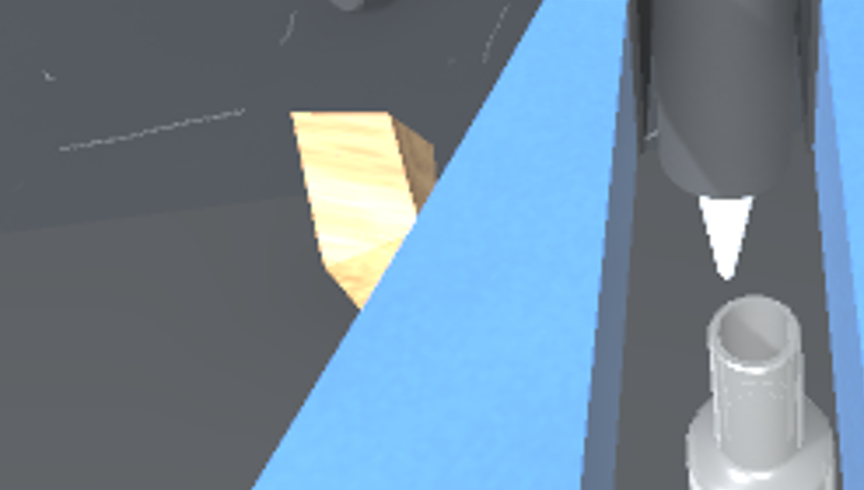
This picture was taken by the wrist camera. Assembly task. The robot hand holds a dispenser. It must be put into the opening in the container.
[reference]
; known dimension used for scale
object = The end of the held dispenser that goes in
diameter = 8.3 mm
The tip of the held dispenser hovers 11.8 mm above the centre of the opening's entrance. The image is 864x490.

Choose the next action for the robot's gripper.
Swing the dispenser's back end 2 degrees left, pivoting on its tip. Shift the dispenser 3 mm right and 1 mm farther from the camera. Then guide it straight in.
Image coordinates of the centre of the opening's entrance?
[754, 331]
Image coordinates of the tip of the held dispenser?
[726, 272]
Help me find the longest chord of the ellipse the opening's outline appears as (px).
74 px
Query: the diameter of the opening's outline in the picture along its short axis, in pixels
60 px
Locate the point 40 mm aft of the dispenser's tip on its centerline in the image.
[724, 17]
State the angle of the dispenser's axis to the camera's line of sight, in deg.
39 degrees
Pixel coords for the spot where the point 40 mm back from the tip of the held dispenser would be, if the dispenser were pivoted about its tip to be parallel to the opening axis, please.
[709, 10]
